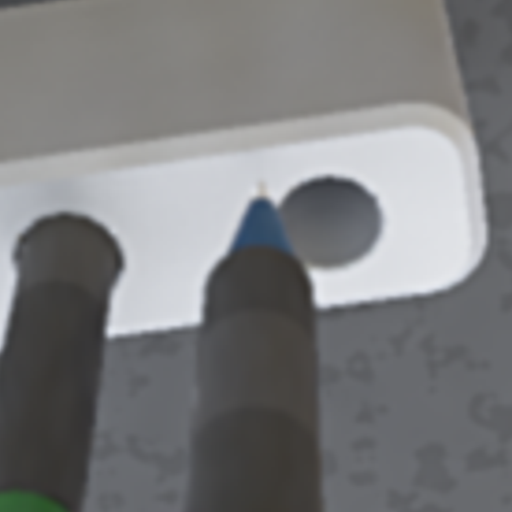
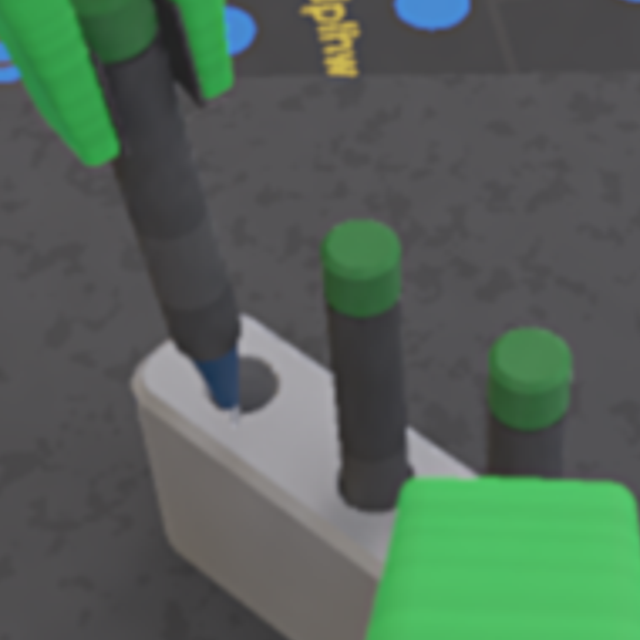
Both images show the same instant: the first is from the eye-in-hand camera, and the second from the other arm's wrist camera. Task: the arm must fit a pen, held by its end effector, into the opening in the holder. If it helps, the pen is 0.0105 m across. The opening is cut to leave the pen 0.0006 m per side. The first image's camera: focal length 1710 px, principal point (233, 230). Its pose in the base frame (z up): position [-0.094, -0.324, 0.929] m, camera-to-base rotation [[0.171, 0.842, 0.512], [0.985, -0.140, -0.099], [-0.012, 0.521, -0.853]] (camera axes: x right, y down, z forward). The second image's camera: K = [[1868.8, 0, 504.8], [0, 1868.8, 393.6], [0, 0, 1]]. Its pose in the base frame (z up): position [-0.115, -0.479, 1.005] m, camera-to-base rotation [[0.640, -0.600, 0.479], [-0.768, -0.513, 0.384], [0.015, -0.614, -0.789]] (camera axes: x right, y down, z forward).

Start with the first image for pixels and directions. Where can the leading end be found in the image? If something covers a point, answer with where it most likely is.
(261, 185)
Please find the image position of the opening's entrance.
(328, 224)
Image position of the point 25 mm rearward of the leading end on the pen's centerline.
(259, 297)
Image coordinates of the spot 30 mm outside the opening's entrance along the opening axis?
(340, 391)
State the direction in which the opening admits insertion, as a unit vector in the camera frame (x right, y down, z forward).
[0.01, -0.52, 0.85]
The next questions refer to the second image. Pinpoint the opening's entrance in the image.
(241, 384)
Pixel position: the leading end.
(236, 424)
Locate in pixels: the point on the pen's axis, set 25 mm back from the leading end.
(206, 330)
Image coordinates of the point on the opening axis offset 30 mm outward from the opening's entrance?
(222, 257)
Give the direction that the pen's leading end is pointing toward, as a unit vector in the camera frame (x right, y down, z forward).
[0.05, 0.55, 0.83]
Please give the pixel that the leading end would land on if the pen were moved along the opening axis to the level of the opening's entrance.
(237, 432)
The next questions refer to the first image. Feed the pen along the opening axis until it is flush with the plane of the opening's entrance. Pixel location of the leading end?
(261, 175)
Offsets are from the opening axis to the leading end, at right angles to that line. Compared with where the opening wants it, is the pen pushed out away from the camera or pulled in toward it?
Pulled in
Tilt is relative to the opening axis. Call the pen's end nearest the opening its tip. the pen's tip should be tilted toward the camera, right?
yes
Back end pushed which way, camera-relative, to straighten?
Away from the camera.
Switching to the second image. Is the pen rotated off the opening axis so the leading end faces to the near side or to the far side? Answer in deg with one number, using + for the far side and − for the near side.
3
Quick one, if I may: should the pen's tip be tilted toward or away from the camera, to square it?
Toward
